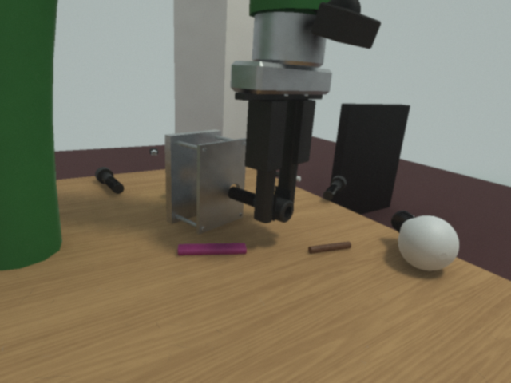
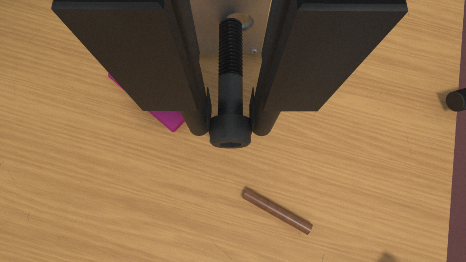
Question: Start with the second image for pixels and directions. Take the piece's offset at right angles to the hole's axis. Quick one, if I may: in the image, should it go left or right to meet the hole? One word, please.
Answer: right
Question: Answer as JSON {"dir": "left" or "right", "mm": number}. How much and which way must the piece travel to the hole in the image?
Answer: {"dir": "right", "mm": 5.6}
